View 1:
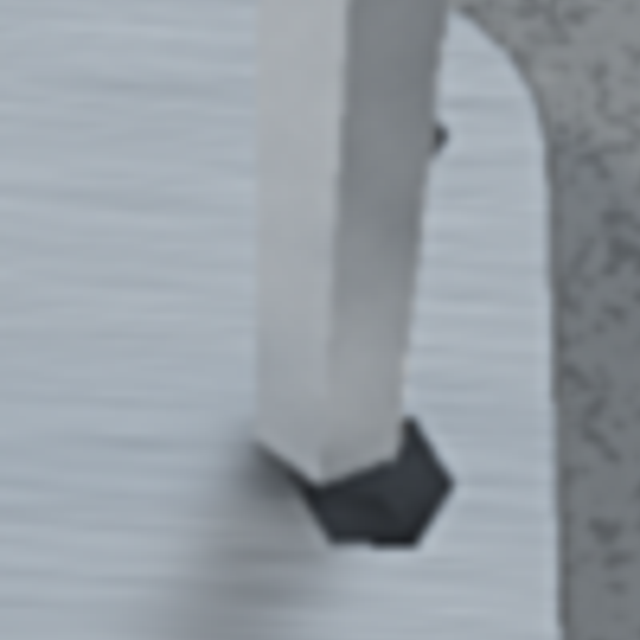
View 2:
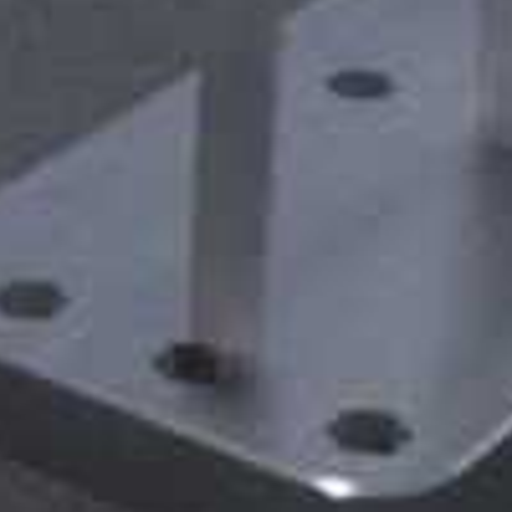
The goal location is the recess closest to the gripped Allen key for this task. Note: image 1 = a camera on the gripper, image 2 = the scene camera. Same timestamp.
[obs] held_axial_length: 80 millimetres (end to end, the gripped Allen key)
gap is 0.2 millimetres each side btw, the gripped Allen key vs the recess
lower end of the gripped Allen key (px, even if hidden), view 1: x=330, y=412
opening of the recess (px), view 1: x=372, y=480
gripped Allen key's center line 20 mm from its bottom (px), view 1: x=342, y=230
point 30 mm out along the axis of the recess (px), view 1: x=474, y=196
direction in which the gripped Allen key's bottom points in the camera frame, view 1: [0.00, 0.27, 0.96]
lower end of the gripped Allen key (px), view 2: x=228, y=340
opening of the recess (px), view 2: x=192, y=362
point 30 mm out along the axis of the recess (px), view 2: x=190, y=106
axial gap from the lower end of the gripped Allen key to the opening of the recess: 2 mm
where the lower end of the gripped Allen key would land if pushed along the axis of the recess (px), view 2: x=228, y=360
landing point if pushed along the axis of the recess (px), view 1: x=324, y=432

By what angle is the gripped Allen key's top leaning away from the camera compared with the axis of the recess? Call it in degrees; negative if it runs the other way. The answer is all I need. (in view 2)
6

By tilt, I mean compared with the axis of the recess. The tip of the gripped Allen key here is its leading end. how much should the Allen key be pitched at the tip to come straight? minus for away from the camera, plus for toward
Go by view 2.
-6°

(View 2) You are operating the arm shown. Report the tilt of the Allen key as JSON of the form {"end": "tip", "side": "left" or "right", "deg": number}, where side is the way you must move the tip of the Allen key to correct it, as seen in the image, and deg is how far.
{"end": "tip", "side": "right", "deg": 3}

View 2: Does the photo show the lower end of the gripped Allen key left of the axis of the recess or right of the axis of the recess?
right

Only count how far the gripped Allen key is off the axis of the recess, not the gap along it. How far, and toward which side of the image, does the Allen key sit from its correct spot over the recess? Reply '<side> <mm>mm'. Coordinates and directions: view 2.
right 4mm

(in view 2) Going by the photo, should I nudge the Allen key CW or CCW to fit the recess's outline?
Nudge it 22° CW.
